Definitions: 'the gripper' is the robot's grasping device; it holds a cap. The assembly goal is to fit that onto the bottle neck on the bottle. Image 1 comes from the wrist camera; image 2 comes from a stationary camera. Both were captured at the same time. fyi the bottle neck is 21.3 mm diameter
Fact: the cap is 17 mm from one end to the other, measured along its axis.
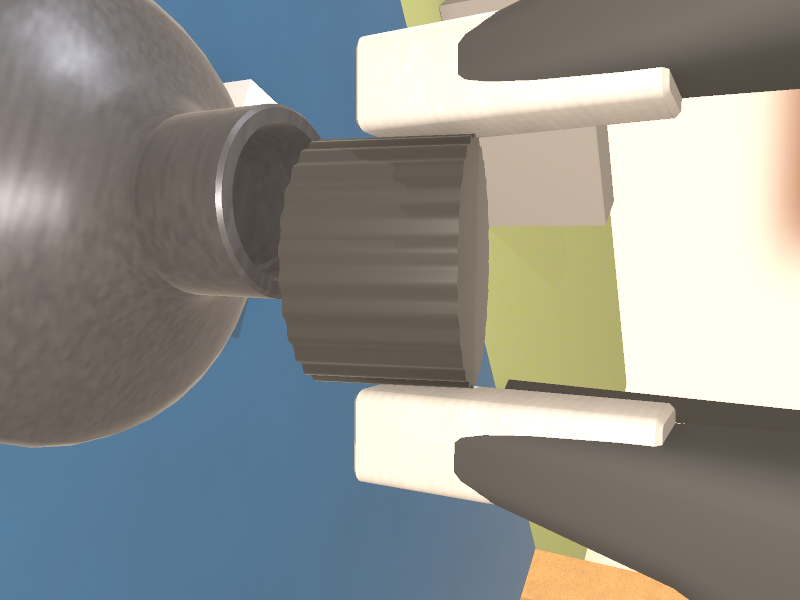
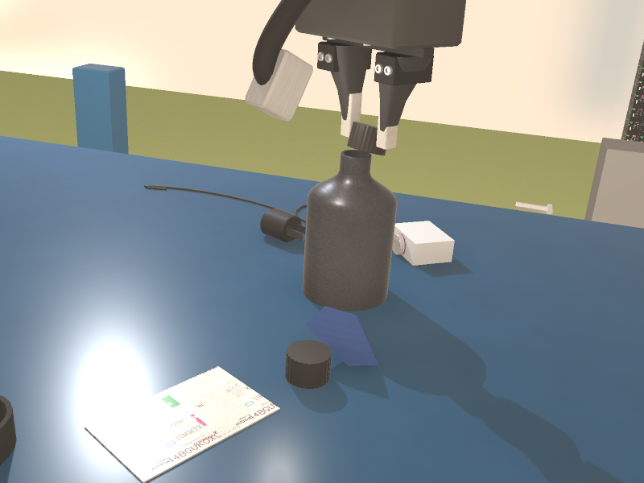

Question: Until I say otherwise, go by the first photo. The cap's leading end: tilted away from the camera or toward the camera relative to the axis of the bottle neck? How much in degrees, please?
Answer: Toward, 15 deg
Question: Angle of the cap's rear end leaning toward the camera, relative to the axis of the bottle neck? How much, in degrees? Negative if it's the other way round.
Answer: -15
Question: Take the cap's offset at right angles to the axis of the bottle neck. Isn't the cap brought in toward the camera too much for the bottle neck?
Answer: No
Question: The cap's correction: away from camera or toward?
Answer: Toward the camera.
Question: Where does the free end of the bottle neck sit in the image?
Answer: (287, 203)
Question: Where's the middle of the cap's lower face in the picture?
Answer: (326, 261)
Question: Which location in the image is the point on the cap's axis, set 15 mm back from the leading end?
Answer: (460, 262)
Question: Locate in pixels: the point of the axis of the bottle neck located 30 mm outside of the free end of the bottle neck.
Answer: (556, 195)
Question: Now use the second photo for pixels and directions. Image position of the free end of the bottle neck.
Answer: (356, 153)
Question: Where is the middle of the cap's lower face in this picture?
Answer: (365, 150)
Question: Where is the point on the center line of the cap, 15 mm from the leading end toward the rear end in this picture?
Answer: (371, 128)
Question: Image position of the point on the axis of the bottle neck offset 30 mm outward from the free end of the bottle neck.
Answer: (359, 110)
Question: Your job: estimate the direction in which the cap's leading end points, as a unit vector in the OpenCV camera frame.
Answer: [-0.25, 0.95, 0.20]
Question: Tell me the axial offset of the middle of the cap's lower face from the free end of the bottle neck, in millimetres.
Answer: 3.6 mm
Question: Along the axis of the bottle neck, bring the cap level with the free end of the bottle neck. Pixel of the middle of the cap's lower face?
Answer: (365, 155)
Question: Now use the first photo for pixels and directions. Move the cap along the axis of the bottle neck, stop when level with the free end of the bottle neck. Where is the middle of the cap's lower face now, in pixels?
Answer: (300, 261)
